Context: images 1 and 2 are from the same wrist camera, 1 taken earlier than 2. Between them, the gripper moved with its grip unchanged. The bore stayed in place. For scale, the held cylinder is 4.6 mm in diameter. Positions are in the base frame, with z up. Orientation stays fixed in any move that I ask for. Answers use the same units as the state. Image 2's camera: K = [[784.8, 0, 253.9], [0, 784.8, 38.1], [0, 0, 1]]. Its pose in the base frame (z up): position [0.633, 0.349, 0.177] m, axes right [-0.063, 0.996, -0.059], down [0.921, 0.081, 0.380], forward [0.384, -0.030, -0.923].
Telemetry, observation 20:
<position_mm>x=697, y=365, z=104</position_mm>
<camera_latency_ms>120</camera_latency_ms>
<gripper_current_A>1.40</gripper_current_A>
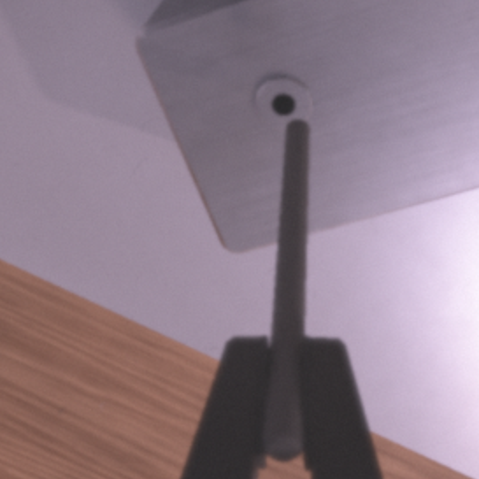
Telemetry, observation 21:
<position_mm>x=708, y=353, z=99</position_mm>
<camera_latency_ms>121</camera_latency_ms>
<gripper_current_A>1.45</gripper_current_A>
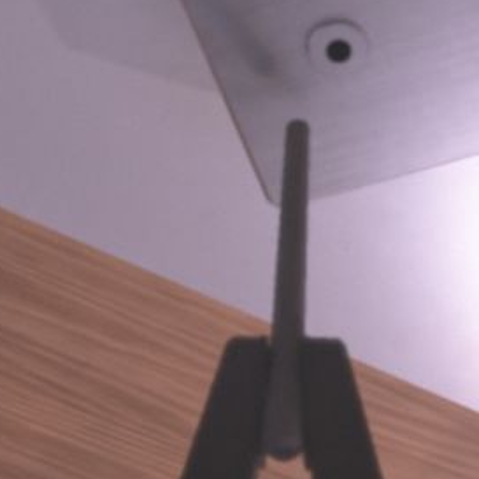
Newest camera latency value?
121 ms
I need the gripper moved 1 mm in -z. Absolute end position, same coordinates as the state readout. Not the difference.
x=708, y=353, z=98
